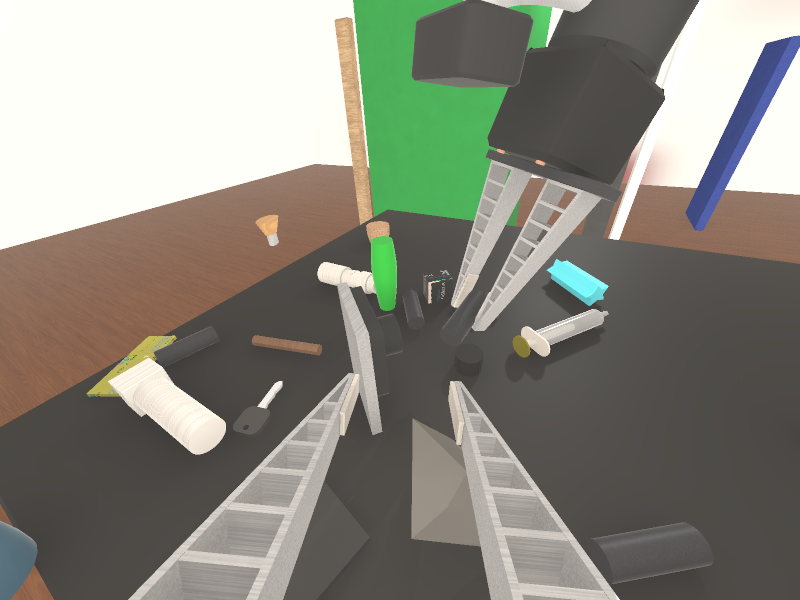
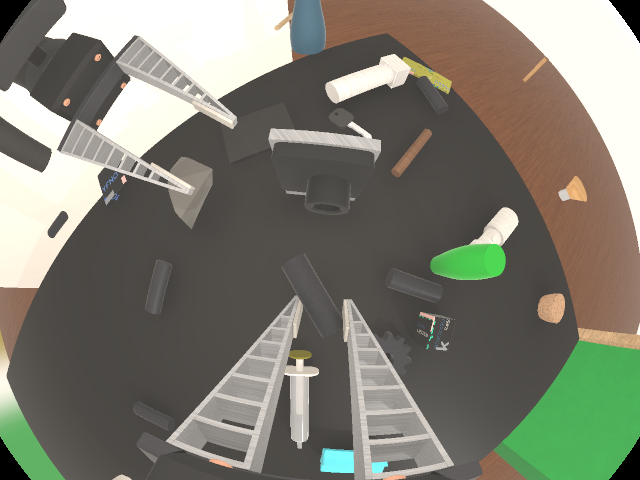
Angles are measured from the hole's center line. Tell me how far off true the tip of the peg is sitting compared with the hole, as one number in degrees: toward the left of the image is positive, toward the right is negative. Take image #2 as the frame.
36°
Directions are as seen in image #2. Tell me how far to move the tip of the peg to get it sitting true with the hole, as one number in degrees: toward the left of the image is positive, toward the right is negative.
-36°
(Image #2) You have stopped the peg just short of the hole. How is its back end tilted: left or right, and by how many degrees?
Right, 36°
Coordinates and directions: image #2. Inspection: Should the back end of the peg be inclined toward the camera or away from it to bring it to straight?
The back end should be inclined 8° away from the camera.
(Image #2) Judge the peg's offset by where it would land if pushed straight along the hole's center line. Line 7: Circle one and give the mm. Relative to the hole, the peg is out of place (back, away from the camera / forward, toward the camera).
Back, away from the camera, 3 mm
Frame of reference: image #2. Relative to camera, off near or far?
Far
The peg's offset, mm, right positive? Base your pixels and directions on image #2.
-17 mm
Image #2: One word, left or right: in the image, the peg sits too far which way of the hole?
left
